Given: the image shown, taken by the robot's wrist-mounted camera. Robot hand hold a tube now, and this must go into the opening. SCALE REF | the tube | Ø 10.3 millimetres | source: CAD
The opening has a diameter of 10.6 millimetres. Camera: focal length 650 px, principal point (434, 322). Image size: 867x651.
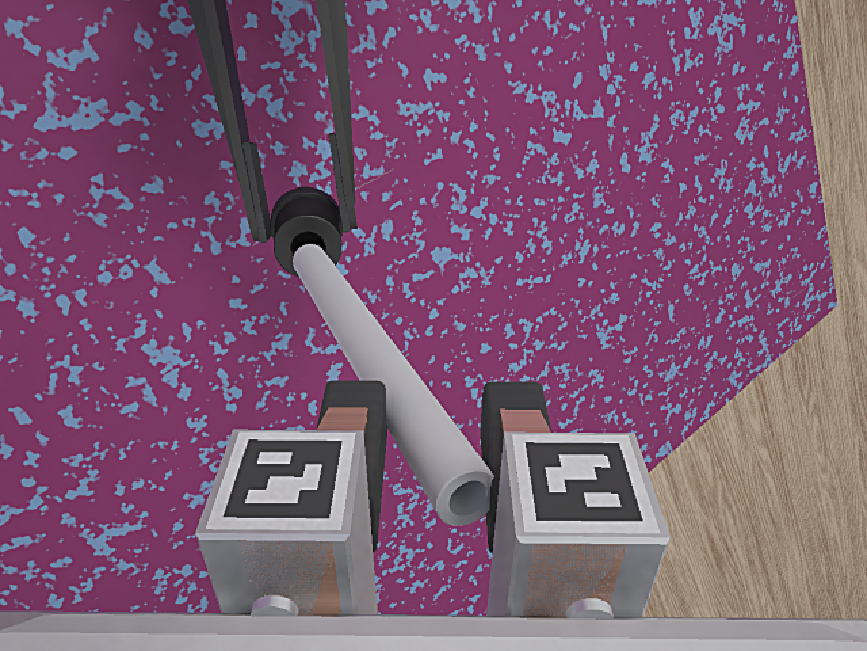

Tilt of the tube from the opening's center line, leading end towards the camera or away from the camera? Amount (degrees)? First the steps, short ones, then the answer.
Leading end at (309, 260)
50 mm back along its center line: (352, 324)
If it were straight, that would be at (313, 346)
The difference has a component of 18.4 px towards the camera
At about 3.61 px/mm, that's 18.4 / 3.61 = 5.1 mm
Its back end leans asin(5.1 / 50) = 6° that way, so its leading end points away from the camera
So: 6° away
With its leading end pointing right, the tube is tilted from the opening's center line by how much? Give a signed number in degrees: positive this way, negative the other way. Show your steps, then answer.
Leading end at (309, 260)
50 mm back along its center line: (352, 324)
If it were straight, that would be at (313, 346)
The difference has a component of 39.1 px right
At about 4.25 px/mm, that's 39.1 / 4.25 = 9.2 mm
Its back end leans asin(9.2 / 50) = 11° that way, so its leading end points left
So: -11
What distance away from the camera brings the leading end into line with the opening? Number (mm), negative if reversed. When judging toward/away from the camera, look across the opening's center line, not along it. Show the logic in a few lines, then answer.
Leading end at (309, 260), opening at (308, 248)
Gap along the axis ≈ 9.3 mm
Pushed straight in, it lands at (309, 248)
Its miss has a component of 0.5 px away from the camera
Scale that way ≈ 2.94 px/mm
Offset = 0.5 / 2.94 = 0.2 mm
So: -0.2
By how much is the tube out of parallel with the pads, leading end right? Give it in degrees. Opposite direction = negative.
-22
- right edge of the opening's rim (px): (325, 247)
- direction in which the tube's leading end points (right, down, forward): [-0.37, -0.38, 0.85]
